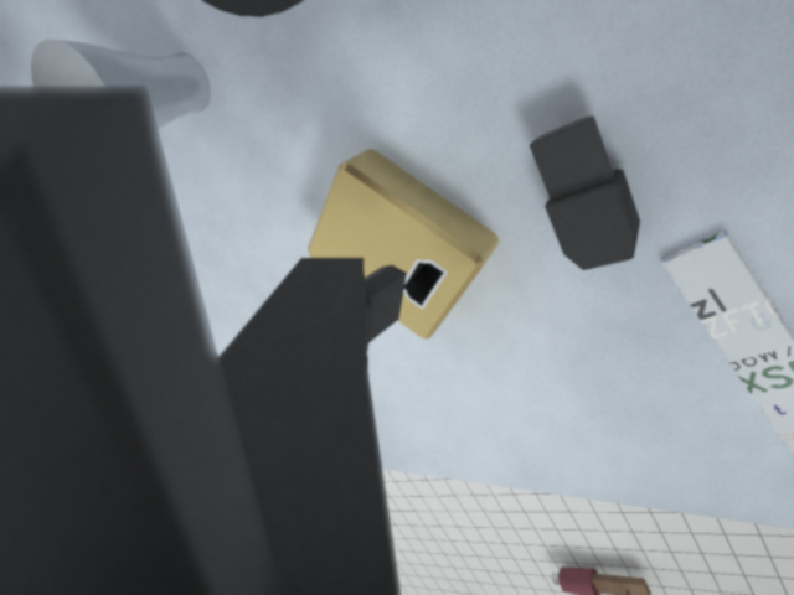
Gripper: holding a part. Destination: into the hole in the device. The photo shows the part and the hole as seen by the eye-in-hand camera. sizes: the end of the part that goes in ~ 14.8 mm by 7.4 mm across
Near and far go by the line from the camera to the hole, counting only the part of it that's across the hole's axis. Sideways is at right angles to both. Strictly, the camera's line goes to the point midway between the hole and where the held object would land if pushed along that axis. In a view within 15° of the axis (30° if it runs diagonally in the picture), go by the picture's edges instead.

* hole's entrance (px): (421, 282)
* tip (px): (391, 289)
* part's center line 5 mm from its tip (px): (378, 298)
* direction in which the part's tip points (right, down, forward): [0.60, -0.44, 0.66]
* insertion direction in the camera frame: [0.45, -0.49, 0.75]
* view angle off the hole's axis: 38°
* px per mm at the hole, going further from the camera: 2.7
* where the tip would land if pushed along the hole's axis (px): (428, 251)

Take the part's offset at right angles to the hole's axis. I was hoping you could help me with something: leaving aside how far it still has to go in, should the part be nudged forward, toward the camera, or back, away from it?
back

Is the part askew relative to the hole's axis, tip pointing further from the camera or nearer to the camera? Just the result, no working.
nearer

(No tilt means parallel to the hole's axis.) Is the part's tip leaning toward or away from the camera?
It's leaning toward the camera.

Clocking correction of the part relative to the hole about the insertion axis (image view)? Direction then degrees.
CW 17 deg

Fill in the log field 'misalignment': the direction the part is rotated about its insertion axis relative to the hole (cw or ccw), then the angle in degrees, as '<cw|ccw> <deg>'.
ccw 17

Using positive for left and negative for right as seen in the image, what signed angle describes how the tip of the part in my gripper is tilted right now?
-8°

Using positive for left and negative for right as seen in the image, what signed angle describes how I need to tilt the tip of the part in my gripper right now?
8°
